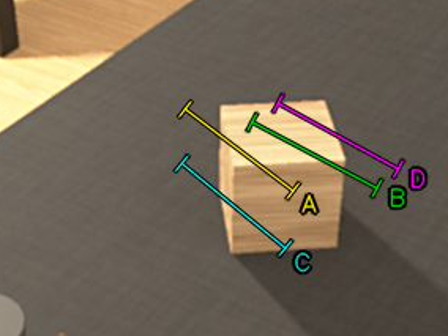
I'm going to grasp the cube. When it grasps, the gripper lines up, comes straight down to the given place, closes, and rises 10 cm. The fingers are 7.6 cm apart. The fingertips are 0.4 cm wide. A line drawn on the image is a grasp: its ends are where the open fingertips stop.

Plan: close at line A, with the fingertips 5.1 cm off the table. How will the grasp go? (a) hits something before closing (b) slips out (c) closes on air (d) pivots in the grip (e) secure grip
c
